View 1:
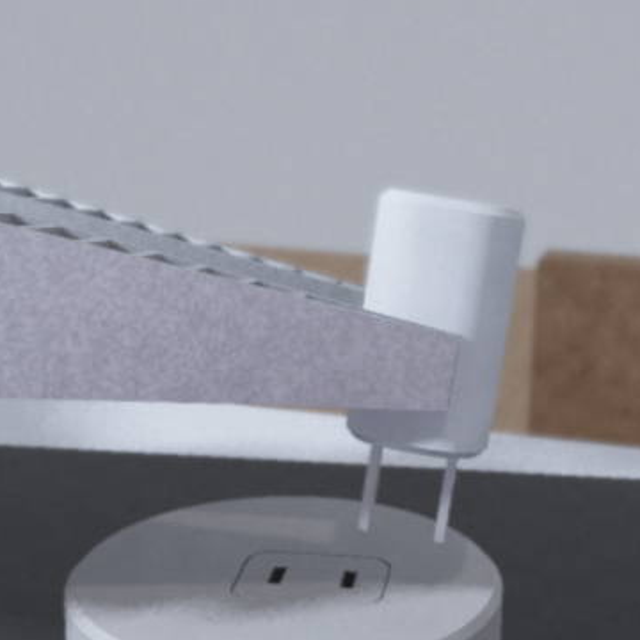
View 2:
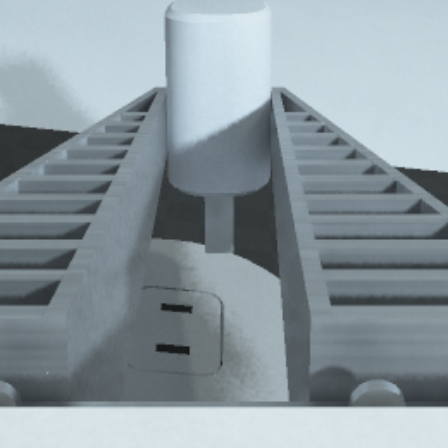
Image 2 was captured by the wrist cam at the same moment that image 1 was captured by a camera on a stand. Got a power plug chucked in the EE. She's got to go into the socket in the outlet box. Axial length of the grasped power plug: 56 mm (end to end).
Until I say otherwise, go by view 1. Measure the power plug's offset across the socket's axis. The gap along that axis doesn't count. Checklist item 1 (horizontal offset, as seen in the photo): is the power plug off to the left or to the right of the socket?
Right
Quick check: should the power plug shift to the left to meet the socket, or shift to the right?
It should shift to the left.
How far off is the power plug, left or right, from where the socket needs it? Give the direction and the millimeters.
15.1 mm right
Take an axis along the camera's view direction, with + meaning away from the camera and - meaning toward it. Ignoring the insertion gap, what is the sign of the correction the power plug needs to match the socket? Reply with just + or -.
+
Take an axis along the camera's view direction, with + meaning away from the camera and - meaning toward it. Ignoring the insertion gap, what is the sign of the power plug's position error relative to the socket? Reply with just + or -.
-
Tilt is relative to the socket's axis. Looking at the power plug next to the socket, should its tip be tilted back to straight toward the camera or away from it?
Its tip should be tilted back away from the camera.
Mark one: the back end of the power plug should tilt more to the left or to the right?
left
